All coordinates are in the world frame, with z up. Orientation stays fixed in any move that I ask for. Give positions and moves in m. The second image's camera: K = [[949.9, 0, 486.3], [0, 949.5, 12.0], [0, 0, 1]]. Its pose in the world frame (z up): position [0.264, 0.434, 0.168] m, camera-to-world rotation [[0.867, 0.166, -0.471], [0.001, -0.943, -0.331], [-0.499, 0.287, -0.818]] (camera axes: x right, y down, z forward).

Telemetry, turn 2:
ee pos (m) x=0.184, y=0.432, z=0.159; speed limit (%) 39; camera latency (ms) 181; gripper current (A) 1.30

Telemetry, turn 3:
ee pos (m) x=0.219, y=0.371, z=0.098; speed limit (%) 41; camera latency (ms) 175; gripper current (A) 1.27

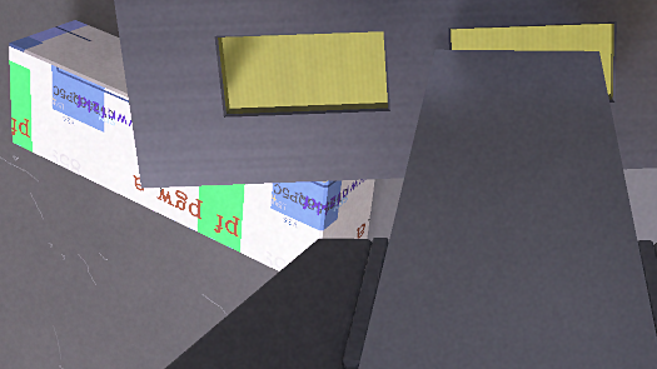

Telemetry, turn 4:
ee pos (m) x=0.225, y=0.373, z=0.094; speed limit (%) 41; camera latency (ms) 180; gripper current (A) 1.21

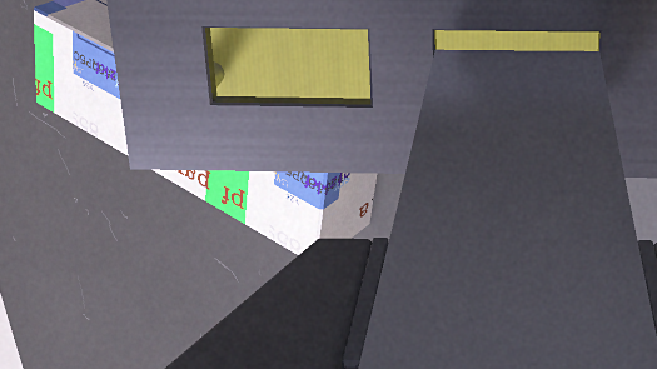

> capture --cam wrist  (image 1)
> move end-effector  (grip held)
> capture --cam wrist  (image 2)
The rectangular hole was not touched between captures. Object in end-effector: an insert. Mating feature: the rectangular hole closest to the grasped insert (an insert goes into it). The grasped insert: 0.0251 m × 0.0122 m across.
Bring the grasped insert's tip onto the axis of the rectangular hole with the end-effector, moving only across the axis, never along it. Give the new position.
x=0.225, y=0.374, z=0.094
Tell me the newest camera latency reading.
180 ms
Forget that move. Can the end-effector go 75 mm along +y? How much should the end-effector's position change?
x=0.000, y=0.075, z=0.000
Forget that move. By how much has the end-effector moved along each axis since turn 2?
x=0.041, y=-0.059, z=-0.065
